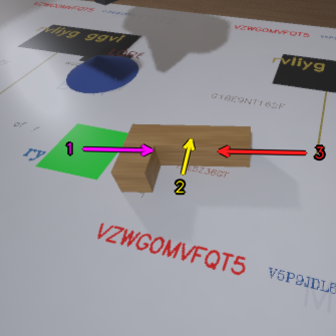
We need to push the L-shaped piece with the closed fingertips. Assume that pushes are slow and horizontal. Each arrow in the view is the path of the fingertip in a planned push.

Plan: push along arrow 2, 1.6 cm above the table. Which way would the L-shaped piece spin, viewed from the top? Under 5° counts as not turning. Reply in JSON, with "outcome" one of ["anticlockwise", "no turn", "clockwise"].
{"outcome": "anticlockwise"}
